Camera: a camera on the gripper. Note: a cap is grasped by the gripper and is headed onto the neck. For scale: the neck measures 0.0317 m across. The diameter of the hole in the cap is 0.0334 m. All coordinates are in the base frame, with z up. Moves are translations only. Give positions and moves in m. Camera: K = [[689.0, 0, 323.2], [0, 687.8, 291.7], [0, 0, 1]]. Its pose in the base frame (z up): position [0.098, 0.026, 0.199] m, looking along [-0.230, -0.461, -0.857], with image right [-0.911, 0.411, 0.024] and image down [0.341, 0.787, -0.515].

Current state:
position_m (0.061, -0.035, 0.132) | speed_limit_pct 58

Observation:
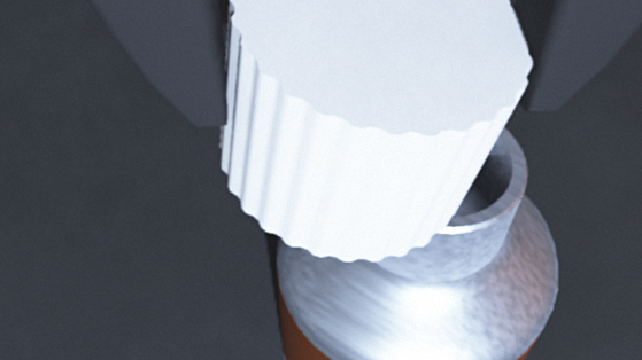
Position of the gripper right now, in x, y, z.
(0.061, -0.035, 0.132)
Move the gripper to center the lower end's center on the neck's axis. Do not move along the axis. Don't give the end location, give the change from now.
(-0.021, -0.002, 0.000)
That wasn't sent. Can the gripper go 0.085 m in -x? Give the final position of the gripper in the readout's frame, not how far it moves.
(-0.024, -0.035, 0.132)
